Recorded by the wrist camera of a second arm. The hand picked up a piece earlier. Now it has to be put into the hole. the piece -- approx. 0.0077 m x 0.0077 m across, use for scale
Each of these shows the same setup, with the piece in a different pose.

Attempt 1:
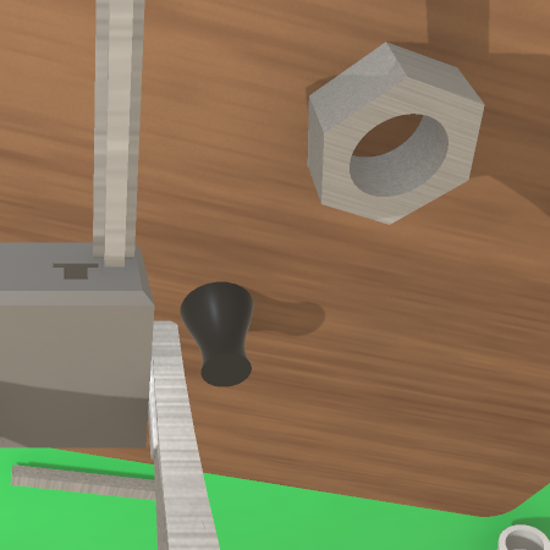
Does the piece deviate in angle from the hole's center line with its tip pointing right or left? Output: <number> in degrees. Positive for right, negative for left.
0
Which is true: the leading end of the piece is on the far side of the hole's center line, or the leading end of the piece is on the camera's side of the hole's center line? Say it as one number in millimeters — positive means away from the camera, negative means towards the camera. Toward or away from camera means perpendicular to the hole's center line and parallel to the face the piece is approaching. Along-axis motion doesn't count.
3.8
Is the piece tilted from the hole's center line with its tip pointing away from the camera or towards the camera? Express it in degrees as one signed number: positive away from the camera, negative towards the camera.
-3
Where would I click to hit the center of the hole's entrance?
(76, 270)
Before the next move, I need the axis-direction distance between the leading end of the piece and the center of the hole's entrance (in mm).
0.3

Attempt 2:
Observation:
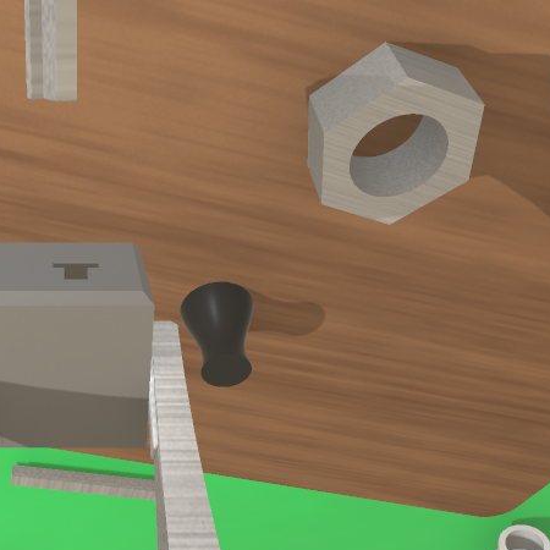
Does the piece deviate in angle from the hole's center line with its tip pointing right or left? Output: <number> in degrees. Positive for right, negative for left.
0
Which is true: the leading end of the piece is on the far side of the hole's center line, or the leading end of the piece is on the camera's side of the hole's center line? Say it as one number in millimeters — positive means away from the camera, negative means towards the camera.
6.0
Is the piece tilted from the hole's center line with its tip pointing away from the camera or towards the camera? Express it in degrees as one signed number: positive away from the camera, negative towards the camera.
-3
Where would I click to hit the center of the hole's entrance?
(76, 270)
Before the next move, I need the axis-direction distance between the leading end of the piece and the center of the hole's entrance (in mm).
28.0

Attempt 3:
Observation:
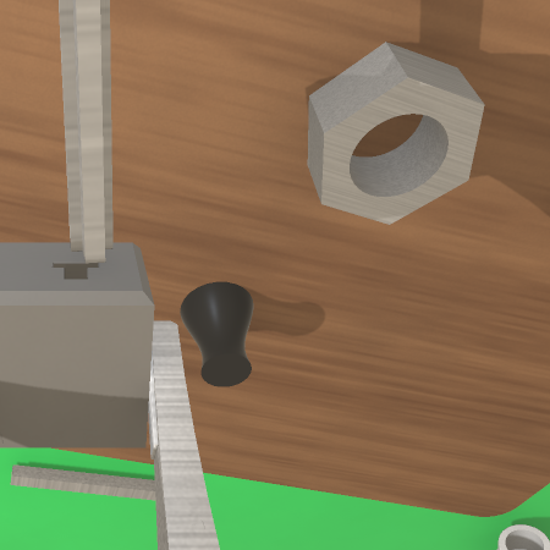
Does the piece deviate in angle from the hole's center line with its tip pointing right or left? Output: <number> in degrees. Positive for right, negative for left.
2
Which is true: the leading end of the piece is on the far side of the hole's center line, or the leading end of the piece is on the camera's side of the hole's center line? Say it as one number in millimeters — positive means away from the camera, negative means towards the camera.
2.7
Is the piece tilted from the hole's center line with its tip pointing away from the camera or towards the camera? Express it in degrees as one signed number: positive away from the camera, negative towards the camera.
4
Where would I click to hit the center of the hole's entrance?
(76, 270)
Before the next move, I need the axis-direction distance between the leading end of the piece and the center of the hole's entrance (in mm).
1.9

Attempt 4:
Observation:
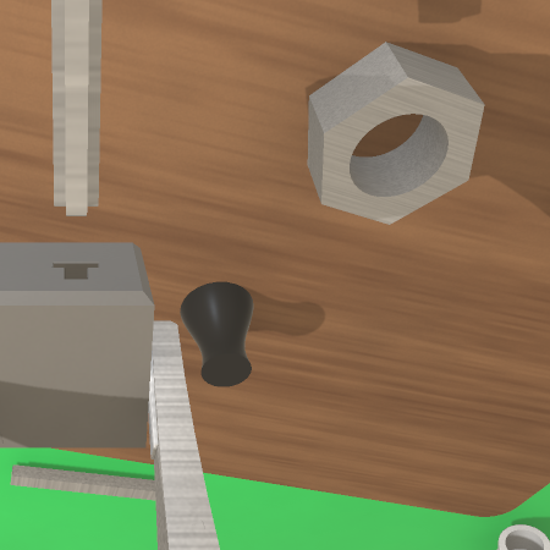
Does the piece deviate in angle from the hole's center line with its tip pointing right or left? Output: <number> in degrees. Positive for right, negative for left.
0
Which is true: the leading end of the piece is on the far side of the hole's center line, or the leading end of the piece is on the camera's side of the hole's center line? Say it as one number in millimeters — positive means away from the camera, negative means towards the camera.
0.0
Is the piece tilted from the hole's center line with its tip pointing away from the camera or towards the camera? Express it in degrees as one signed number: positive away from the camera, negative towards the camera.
0
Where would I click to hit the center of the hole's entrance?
(76, 270)
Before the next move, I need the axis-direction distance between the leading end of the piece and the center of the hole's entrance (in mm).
10.9

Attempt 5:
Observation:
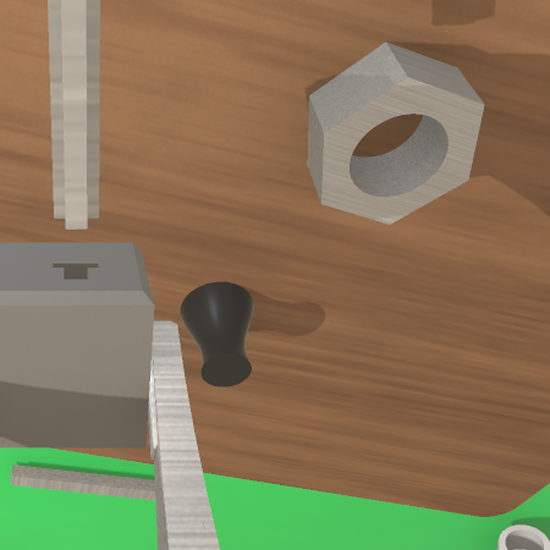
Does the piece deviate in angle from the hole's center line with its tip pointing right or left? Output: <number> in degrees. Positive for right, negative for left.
1
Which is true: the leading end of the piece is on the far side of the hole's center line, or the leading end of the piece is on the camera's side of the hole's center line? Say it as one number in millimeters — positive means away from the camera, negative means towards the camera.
-2.7
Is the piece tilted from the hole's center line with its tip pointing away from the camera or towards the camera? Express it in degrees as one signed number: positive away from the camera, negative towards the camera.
1
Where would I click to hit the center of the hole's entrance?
(76, 270)
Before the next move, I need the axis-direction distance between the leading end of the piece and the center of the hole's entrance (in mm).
9.6

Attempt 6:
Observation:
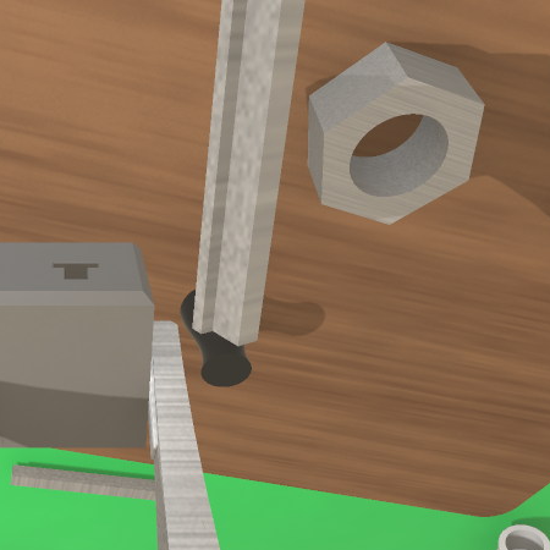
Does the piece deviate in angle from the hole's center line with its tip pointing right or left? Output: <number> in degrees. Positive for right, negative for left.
0
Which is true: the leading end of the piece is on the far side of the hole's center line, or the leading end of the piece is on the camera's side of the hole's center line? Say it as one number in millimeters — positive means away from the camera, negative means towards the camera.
-23.9
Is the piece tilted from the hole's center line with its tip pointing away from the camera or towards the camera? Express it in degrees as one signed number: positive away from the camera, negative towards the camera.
0
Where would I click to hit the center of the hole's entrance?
(76, 270)
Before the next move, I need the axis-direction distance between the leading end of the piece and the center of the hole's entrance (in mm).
0.4

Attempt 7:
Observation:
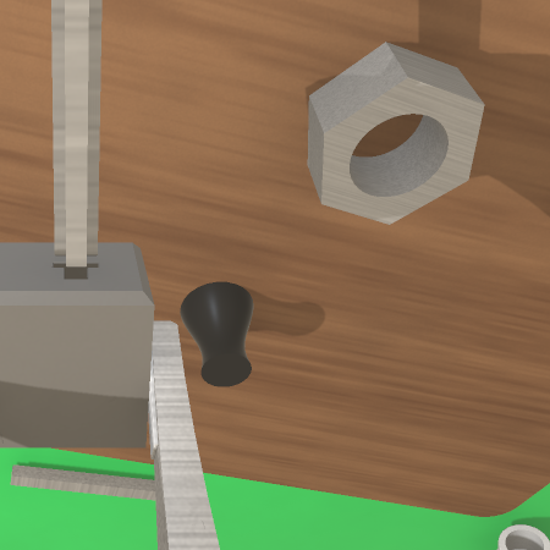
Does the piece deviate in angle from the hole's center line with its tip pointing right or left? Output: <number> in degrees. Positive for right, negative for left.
0
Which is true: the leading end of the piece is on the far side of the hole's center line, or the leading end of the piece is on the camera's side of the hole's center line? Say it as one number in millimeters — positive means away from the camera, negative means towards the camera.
-0.1
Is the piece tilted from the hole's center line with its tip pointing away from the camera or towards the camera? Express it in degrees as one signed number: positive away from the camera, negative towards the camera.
0
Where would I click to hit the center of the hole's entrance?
(76, 270)
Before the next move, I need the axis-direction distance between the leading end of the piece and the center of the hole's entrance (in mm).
2.0

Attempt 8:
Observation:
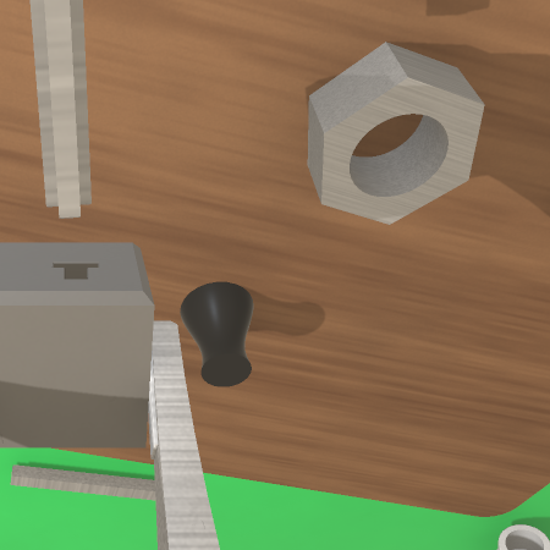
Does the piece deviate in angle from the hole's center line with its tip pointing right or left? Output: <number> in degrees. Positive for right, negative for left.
3
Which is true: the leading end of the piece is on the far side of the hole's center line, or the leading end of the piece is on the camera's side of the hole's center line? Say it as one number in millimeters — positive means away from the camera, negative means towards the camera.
-2.5
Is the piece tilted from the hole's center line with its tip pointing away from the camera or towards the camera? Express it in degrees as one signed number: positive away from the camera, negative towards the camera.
4
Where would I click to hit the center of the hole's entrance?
(76, 270)
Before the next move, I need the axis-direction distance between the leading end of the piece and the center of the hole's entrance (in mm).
11.7
